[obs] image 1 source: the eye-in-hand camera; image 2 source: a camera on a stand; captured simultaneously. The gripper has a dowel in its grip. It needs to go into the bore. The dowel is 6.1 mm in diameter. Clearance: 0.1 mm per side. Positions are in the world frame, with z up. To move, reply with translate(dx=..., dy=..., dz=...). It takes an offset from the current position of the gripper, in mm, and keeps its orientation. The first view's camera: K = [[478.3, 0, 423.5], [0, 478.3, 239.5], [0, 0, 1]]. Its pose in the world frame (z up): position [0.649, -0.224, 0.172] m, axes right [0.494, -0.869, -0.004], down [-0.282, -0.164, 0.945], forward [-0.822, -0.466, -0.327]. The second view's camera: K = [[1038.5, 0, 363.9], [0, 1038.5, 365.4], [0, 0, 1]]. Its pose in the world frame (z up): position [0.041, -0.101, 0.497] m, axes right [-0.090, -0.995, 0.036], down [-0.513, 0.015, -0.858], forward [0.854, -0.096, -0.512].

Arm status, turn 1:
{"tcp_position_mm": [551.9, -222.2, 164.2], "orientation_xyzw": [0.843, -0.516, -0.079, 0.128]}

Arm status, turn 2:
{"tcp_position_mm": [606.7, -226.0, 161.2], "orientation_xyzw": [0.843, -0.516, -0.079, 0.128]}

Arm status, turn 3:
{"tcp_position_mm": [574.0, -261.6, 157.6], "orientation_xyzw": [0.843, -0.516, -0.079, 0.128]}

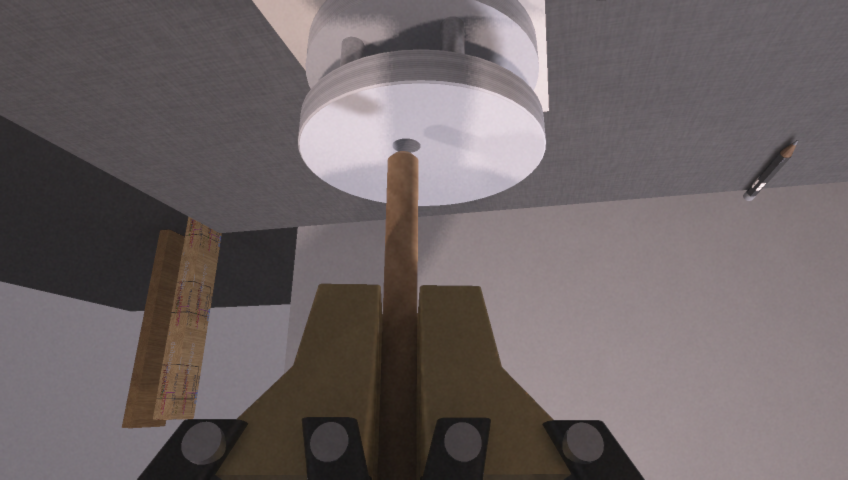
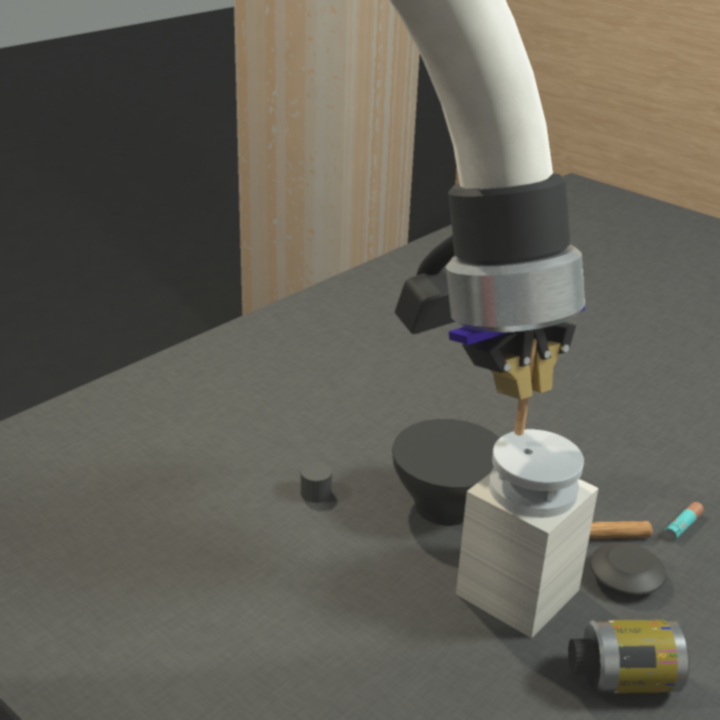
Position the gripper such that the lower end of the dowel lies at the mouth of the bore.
translate(dx=-8.3, dy=-4.9, dz=-8.0)
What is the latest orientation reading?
[0.843, -0.516, -0.079, 0.128]
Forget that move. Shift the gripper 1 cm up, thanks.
translate(dx=0.0, dy=0.0, dz=10.0)
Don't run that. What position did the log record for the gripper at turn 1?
[551.9, -222.2, 164.2]
